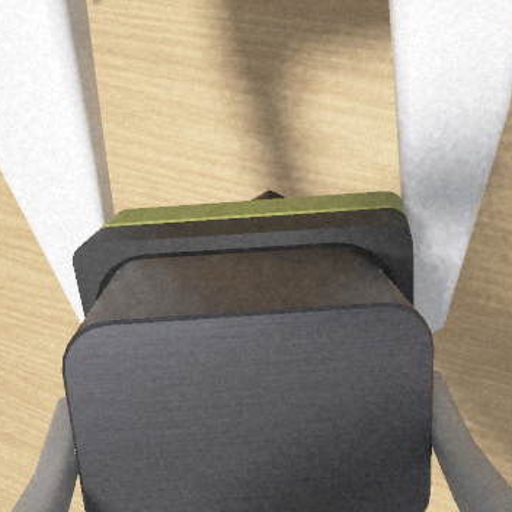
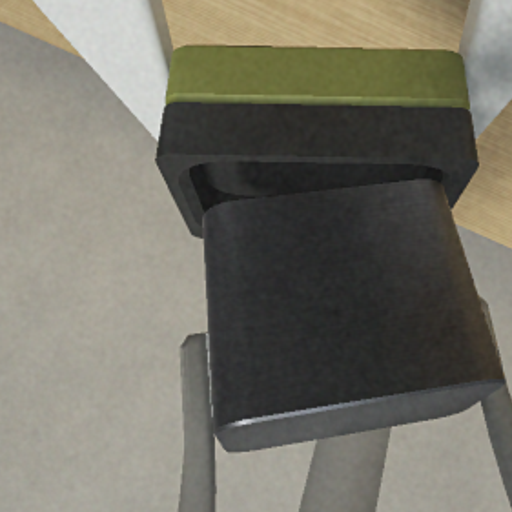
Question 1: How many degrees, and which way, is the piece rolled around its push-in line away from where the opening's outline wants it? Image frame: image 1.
2.3° clockwise.
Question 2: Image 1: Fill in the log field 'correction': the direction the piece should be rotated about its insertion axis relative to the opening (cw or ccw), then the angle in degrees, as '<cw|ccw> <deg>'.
ccw 2.3
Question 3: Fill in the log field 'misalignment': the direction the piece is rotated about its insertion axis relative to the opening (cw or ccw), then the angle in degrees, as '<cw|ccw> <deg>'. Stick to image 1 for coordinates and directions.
cw 2.3
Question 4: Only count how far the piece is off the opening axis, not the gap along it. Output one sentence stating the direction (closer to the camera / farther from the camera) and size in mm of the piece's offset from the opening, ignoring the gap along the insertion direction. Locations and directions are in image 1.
The piece is 6.0 mm closer to the camera.
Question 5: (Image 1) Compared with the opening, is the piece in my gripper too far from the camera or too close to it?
It's too close to the camera.
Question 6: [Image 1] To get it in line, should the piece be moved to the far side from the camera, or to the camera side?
To the far side from the camera, 6.0 mm.
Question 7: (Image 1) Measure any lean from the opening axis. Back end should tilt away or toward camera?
away
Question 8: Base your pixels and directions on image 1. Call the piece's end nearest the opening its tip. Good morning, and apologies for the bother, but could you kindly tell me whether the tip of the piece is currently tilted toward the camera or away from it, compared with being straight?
Away
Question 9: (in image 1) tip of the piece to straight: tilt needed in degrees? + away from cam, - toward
-8.4°
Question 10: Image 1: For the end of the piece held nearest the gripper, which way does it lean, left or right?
right
